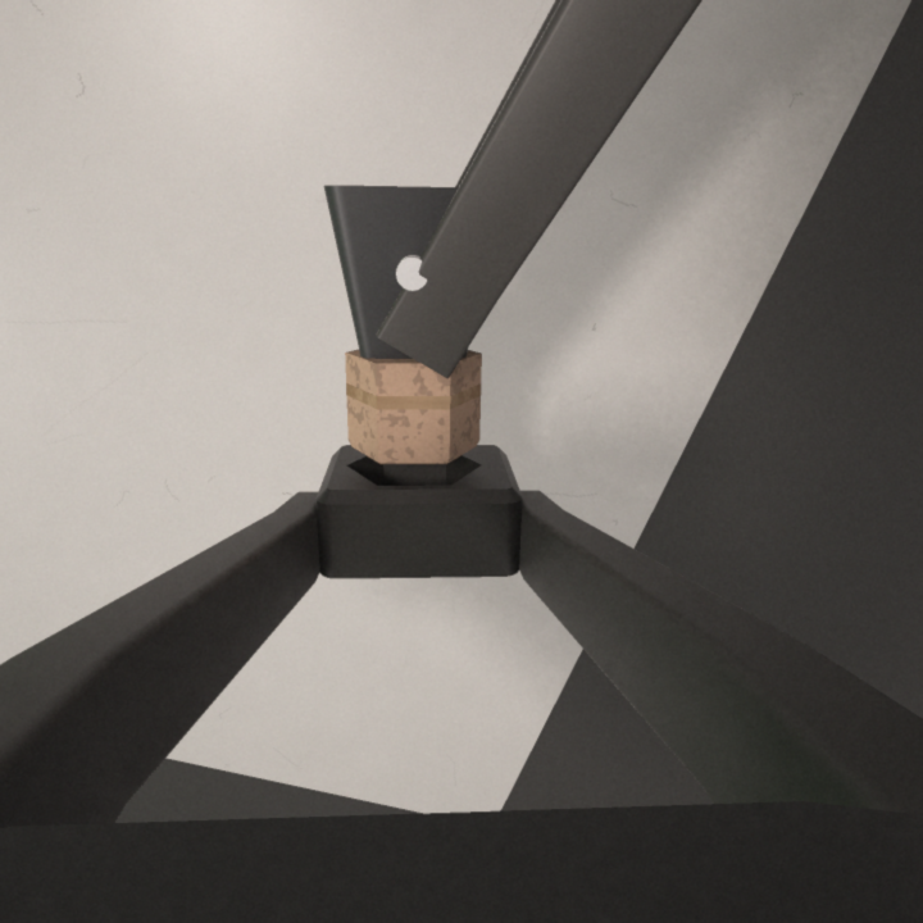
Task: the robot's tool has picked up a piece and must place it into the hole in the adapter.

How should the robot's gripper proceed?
It's lined up and straight, so slide it straight in.
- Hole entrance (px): (414, 465)
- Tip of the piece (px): (414, 446)
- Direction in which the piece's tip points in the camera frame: [-0.02, 0.95, 0.31]
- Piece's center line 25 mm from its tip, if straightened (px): (413, 334)
